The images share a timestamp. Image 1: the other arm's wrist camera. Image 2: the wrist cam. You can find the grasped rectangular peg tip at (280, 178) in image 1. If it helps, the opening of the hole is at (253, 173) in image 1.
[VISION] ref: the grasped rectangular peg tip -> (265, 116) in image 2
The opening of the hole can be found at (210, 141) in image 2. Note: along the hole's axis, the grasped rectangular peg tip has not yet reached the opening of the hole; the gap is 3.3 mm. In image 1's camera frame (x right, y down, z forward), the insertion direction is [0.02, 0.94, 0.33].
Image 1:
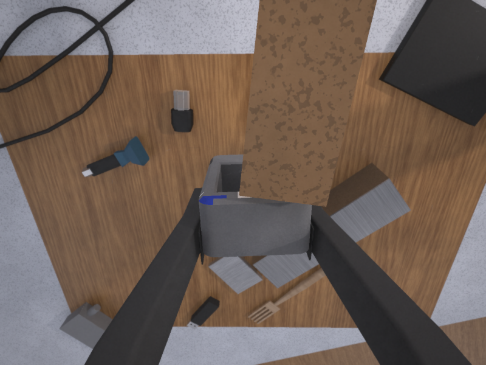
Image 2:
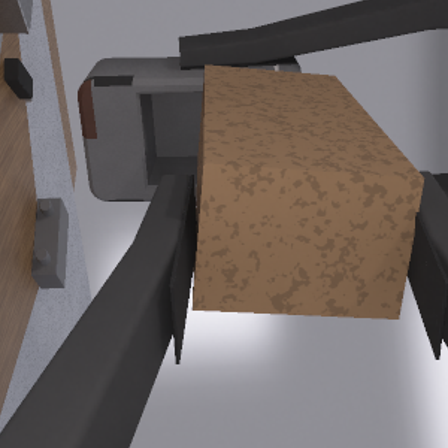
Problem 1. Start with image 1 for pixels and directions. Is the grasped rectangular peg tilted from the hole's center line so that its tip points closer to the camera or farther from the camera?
farther
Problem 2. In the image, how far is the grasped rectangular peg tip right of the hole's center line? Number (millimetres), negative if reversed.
12
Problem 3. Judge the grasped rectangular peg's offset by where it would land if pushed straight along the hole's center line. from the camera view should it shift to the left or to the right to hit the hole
to the left
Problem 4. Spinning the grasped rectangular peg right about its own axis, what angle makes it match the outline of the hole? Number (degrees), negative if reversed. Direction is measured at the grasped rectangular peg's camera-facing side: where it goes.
7
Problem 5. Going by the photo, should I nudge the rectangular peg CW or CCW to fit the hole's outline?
Nudge it 7° CCW.
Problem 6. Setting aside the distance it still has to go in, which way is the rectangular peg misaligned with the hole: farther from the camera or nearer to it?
Nearer
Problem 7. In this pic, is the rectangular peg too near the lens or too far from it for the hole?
Too near
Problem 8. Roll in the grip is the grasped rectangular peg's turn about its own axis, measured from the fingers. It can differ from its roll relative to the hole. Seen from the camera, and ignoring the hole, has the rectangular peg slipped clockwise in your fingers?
Yes
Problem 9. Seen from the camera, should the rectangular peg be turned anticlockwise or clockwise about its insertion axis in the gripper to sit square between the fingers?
Anticlockwise
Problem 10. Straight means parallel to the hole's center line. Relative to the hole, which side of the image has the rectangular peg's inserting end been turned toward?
Left
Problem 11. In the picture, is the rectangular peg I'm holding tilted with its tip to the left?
Yes
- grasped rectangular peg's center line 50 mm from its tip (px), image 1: (301, 46)
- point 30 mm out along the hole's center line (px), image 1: (252, 110)
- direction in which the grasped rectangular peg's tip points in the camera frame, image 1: [-0.10, 0.92, 0.39]
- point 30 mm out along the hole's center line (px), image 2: (203, 183)
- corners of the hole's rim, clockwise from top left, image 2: (139, 95), (276, 93), (277, 184), (147, 186)
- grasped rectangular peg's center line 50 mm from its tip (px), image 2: (282, 168)
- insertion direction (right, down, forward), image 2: [-0.01, -0.42, 0.91]
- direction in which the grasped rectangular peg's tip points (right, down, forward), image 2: [-0.08, -0.30, 0.95]
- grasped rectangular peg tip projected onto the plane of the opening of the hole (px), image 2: (265, 112)
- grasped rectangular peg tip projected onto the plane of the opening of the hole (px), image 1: (279, 186)
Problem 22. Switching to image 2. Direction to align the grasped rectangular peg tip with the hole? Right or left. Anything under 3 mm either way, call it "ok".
left
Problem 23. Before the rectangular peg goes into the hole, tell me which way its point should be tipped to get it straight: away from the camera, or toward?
Toward
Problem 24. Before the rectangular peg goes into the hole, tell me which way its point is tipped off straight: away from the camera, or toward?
Away
